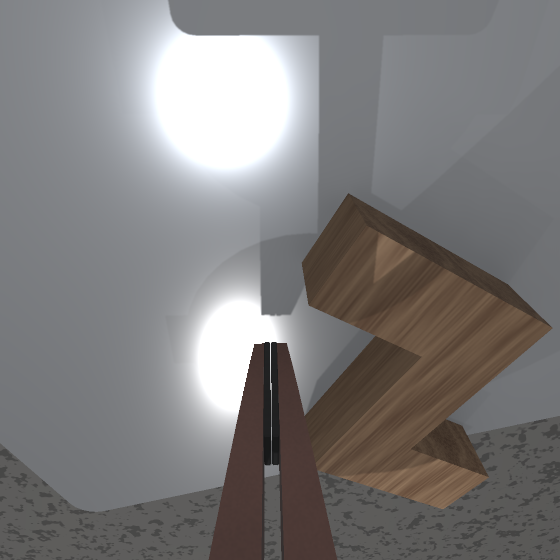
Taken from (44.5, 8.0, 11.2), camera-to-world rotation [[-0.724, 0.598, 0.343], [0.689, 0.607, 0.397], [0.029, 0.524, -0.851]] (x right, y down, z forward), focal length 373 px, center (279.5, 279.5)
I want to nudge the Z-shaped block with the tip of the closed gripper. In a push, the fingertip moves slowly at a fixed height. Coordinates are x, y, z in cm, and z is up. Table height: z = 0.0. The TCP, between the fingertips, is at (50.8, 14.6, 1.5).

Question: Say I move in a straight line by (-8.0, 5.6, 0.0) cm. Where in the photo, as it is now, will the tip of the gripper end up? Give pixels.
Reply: (556, 319)

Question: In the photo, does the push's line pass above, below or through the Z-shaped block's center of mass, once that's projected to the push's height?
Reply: Above it

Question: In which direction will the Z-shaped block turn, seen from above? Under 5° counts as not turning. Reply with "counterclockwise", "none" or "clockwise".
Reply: clockwise
